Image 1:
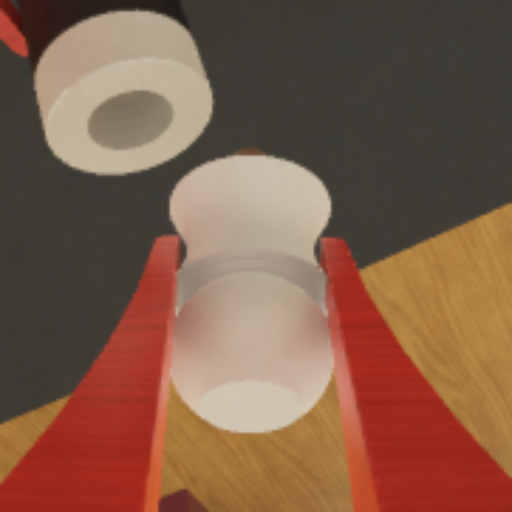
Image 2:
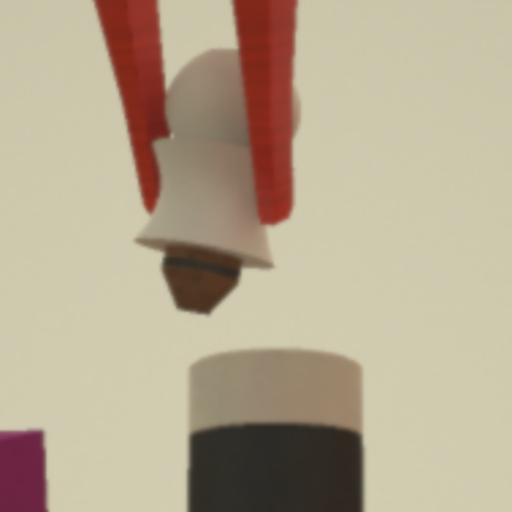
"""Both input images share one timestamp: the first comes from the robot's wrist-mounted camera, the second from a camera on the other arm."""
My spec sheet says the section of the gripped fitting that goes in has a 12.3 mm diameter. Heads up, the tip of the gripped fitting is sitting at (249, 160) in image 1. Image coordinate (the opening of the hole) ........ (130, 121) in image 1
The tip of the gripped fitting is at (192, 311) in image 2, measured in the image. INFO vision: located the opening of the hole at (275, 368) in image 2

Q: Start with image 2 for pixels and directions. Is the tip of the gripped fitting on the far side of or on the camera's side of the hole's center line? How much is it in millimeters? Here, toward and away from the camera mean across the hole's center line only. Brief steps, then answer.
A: Image 2: leading end at (192, 311), hole at (275, 368)
Image 1: leading end at (249, 160), hole at (130, 121)
Let g be the gap along the axis, d the offset away from image 2's camera, and s the offset to the right in image 2
s ≈ -12.4 mm
In image 2 it looks 8.8 mm out along the axis: 0.97 g - 0.22 d - 0.01 s = 8.8
In image 1 it looks 10.1 mm out along the axis: 0.77 g + 0.58 d + 0.28 s = 10.1
Solving: g = 11.0 mm, d = 8.9 mm
Answer: far side, 8.9 mm

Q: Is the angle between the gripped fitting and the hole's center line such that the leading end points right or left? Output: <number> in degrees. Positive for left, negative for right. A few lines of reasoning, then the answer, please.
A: Leading end at (192, 311)
30 mm back along its center line: (229, 126)
If it were straight, that would be at (195, 136)
The difference has a component of 34.8 px right
At about 6.28 px/mm, that's 34.8 / 6.28 = 5.5 mm
Its rear end leans asin(5.5 / 30) = 11° that way, so its leading end points left
Answer: 11

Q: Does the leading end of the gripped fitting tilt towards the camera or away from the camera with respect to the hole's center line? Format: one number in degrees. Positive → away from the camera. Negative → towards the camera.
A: 12
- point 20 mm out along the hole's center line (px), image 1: (160, 228)
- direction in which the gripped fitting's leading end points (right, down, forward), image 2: [-0.19, 0.98, 0.11]
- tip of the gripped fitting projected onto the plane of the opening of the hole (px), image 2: (192, 380)
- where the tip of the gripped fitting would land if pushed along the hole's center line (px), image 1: (230, 104)

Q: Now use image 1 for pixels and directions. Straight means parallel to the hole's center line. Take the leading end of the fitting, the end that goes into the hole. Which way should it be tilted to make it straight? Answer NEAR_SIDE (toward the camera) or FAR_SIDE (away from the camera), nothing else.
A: NEAR_SIDE

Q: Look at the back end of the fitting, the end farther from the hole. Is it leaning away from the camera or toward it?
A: Toward it

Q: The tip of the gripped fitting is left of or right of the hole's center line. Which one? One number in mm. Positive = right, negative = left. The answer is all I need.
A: 14.9
